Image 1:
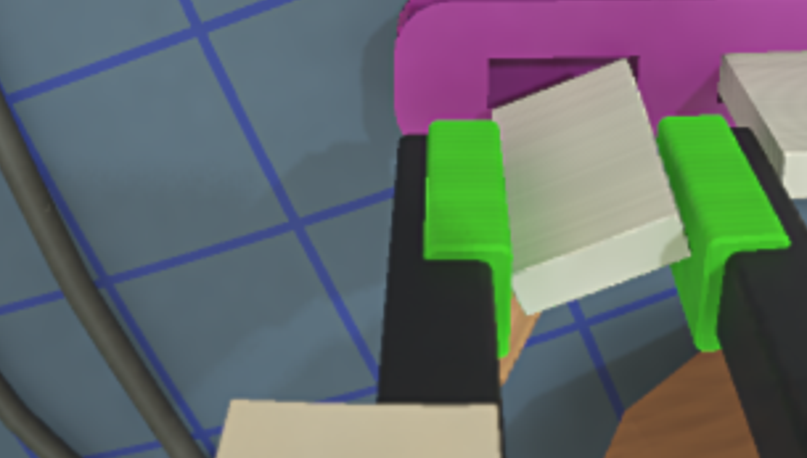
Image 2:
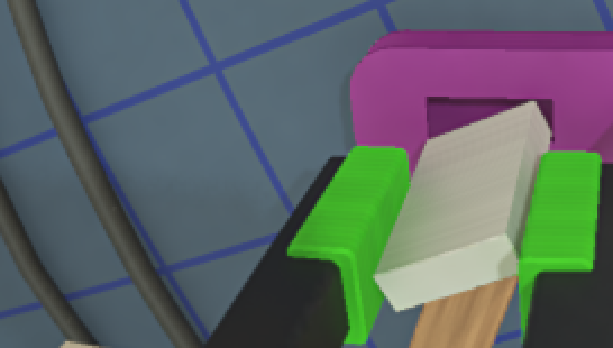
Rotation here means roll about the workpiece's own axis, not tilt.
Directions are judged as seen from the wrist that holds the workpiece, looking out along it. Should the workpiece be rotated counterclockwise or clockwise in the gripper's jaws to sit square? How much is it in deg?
clockwise, 23 degrees
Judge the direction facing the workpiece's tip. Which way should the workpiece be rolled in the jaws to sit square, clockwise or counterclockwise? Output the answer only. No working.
counterclockwise
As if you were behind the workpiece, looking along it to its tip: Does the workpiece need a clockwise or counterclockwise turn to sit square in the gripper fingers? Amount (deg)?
clockwise, 23 degrees
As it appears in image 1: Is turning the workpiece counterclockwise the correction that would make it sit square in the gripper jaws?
no
